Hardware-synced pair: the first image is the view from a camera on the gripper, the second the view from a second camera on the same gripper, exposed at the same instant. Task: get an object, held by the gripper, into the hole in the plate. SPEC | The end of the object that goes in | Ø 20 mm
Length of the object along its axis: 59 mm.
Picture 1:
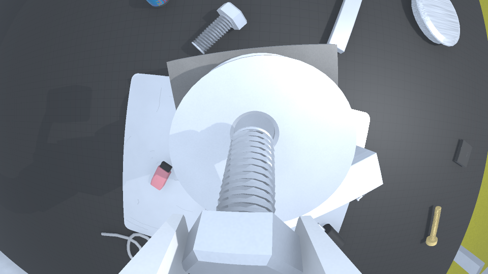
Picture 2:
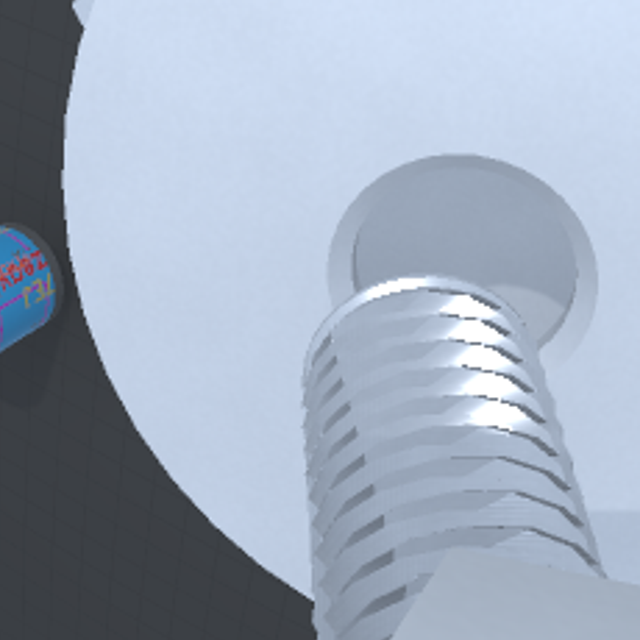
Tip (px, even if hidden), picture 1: [252, 142]
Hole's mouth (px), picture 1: [254, 134]
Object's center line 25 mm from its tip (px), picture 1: [248, 186]
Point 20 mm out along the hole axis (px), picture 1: [256, 153]
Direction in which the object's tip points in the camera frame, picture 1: [0.09, -0.62, 0.78]
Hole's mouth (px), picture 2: [461, 283]
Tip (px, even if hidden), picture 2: [419, 366]
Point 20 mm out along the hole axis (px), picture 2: [438, 391]
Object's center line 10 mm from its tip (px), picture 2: [432, 445]
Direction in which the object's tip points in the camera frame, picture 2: [-0.18, -0.56, 0.81]
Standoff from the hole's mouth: 13.9 mm
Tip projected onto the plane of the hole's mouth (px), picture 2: [437, 294]
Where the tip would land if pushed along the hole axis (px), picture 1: [251, 131]
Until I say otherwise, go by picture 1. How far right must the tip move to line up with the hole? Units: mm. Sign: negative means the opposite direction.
1.5
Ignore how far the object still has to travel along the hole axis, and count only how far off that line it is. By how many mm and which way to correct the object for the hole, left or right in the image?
1.5 mm right
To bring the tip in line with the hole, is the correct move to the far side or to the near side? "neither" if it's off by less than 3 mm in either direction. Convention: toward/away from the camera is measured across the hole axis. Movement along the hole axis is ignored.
neither
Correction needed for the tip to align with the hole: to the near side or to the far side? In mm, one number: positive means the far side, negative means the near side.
2.2
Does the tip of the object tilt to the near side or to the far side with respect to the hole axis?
Near side
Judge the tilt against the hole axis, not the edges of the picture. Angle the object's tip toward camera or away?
away
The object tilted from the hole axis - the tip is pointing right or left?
Right
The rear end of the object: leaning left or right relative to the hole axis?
Left
